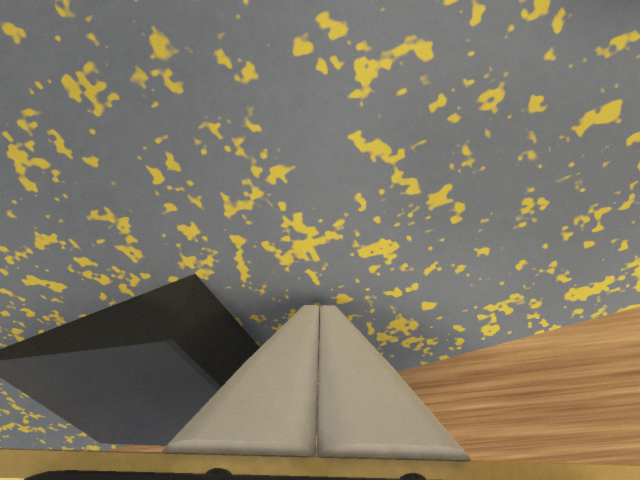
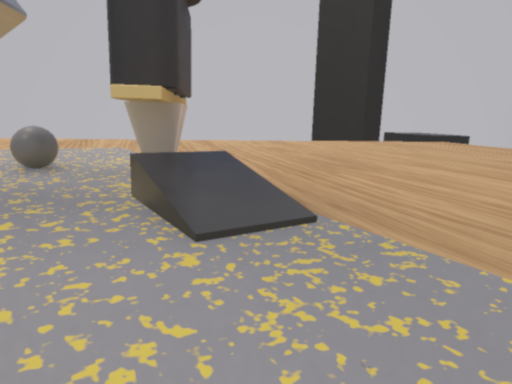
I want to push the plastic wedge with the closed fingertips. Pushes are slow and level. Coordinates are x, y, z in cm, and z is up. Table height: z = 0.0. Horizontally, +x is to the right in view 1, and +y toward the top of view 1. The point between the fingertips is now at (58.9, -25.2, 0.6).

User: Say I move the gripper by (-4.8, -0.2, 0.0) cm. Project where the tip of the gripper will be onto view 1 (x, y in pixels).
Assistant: (151, 322)

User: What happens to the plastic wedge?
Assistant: It slides, and turns counterclockwise by about 30° (seen from above).

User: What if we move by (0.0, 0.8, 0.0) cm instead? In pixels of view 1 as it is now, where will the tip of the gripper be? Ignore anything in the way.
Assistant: (319, 300)
